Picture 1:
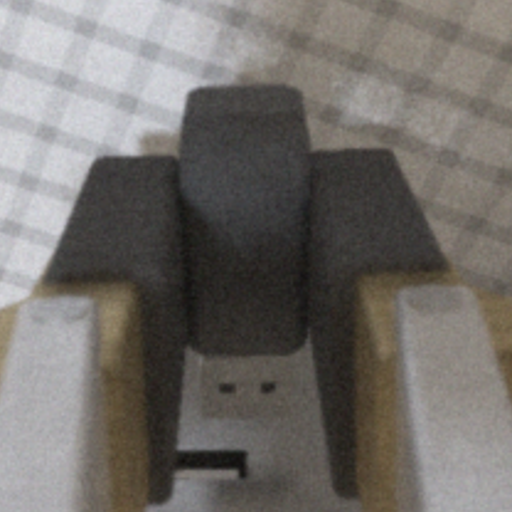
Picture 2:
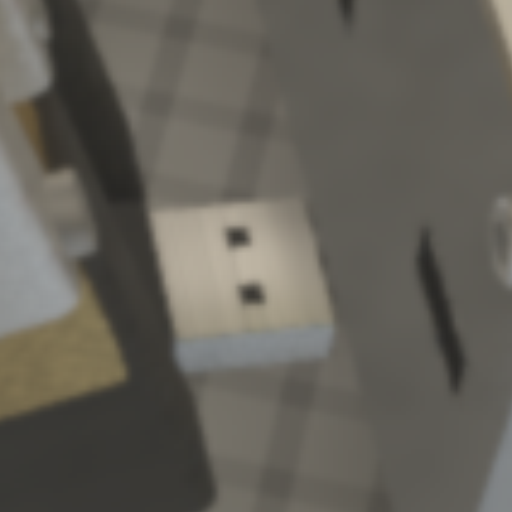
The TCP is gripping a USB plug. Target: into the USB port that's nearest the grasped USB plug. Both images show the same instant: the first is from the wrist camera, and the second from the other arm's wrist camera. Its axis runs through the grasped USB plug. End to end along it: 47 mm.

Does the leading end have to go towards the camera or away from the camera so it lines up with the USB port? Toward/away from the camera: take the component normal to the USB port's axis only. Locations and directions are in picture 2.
towards
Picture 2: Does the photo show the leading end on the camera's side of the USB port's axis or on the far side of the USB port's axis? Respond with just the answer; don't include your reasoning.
far side
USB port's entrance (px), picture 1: (201, 464)
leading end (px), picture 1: (247, 407)
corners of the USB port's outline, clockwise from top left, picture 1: (156, 450), (248, 450), (247, 479), (153, 479)
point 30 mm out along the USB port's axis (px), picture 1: (190, 288)
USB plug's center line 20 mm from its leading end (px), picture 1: (246, 288)
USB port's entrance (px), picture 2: (440, 310)
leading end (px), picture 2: (317, 276)
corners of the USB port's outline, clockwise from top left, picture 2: (425, 222), (466, 362), (455, 400), (415, 261)
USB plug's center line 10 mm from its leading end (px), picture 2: (184, 290)
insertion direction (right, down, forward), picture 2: [0.99, -0.13, 0.11]
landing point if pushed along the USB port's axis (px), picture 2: (414, 264)
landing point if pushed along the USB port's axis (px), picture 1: (249, 447)
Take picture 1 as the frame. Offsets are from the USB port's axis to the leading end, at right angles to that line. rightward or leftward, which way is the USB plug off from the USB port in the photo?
rightward
